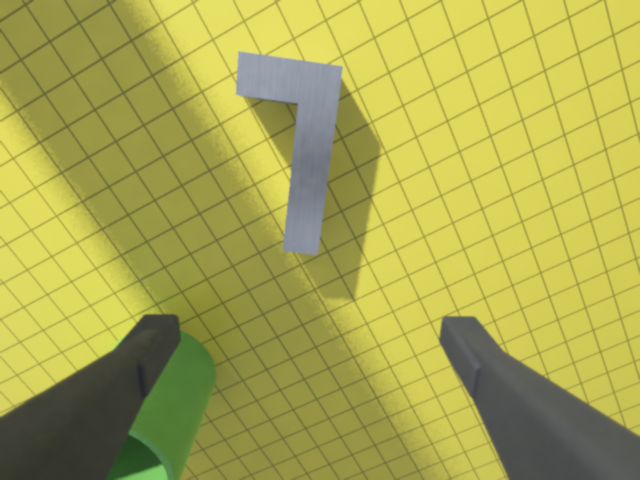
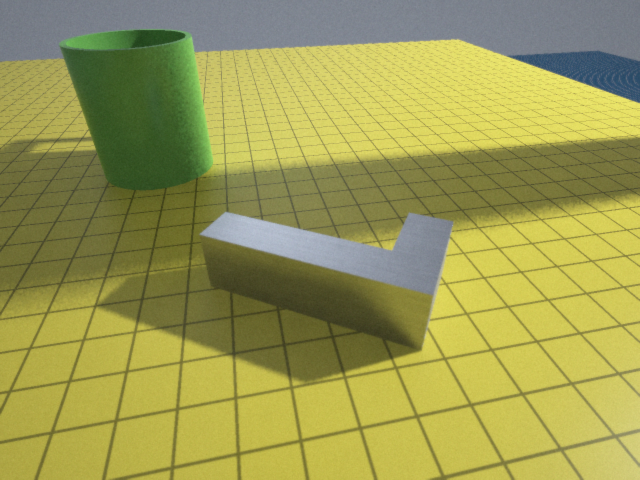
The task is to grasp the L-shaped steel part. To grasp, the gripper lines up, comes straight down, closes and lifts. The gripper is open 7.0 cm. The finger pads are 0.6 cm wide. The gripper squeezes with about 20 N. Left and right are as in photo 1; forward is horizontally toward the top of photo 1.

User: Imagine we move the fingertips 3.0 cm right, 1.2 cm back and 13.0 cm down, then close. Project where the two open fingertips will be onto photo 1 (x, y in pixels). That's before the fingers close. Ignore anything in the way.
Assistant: (304, 232) and (419, 234)

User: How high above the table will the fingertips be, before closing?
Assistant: 0.9 cm

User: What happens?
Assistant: A finger hits the L-shaped steel part on the way in.
